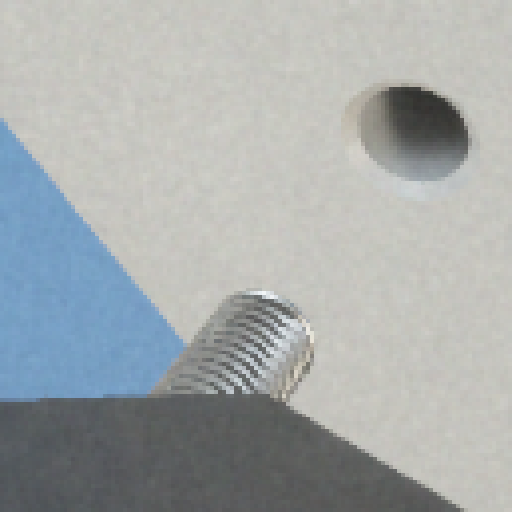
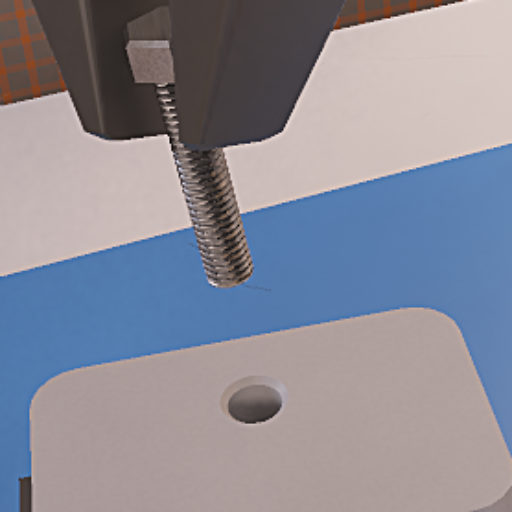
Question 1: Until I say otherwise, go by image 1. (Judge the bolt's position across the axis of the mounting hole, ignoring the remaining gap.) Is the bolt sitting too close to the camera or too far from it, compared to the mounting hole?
Too far
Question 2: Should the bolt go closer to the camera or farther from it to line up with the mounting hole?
Closer
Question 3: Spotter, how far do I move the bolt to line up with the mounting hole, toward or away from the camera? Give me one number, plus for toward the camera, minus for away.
+1 mm
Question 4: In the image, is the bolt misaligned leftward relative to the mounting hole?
Yes
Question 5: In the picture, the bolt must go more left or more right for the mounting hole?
More right
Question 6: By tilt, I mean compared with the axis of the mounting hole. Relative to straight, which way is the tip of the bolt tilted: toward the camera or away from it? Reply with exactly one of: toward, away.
away
